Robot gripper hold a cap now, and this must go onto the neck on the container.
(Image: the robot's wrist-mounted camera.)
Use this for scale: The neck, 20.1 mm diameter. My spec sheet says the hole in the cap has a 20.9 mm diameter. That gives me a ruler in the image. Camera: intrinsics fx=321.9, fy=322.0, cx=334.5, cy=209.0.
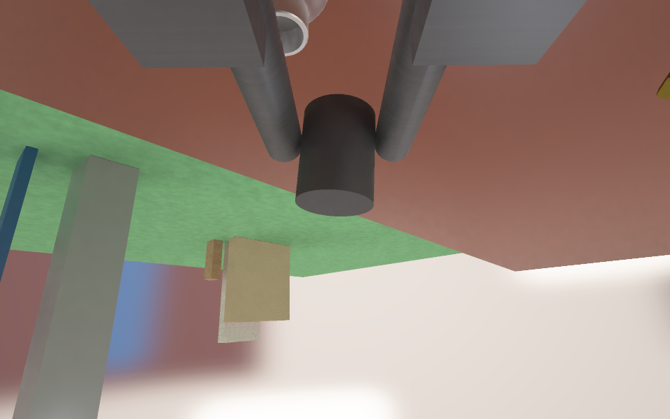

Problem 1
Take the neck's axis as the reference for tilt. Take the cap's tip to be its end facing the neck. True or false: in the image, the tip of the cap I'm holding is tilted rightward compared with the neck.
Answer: True

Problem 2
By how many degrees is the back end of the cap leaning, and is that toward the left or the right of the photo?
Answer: 6°, toward the left.

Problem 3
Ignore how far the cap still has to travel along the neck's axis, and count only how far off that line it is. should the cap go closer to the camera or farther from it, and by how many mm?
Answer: closer to the camera, 1.5 mm

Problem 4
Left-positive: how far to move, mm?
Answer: 20.2 mm
